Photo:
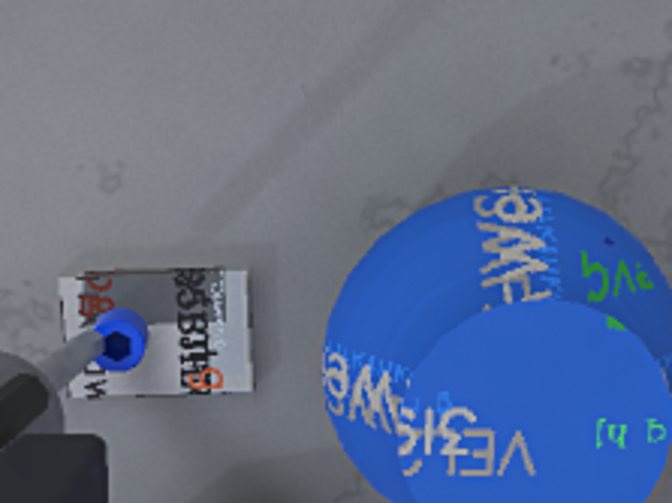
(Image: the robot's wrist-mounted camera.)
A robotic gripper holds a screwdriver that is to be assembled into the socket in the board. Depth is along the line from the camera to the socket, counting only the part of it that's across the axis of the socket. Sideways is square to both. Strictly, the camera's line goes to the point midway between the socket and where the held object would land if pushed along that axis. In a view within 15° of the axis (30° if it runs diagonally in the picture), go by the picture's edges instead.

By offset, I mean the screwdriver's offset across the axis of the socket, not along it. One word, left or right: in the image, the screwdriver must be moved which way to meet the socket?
right
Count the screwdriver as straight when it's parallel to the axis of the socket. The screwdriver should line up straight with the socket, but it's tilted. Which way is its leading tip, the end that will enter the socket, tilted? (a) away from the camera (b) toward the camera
a
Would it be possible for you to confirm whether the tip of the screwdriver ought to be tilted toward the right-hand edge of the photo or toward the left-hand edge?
It ought to be tilted toward the left-hand edge.
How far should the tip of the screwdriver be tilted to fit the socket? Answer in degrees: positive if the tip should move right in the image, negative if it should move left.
-6°
